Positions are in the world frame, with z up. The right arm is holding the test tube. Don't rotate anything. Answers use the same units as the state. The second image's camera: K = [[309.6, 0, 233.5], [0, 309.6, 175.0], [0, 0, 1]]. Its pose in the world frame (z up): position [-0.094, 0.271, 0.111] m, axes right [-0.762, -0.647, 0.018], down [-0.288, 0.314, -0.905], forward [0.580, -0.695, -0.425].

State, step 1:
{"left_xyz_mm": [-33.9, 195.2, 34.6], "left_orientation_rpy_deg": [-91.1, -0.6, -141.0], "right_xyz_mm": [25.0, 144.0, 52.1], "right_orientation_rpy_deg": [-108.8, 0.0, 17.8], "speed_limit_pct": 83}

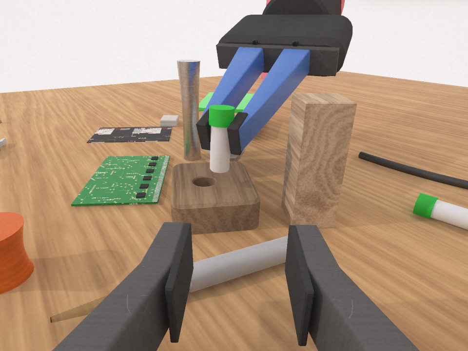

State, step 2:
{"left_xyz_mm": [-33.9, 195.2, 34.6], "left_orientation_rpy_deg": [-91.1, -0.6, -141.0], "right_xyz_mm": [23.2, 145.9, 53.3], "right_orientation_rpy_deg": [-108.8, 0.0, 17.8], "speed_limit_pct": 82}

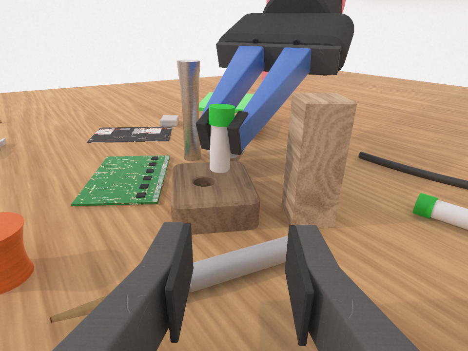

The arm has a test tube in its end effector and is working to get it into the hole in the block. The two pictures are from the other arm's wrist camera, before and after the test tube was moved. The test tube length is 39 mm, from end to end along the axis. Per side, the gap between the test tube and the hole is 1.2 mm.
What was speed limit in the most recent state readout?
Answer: 82%
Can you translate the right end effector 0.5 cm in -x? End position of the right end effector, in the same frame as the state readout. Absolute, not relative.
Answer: [18.2, 145.9, 53.3]
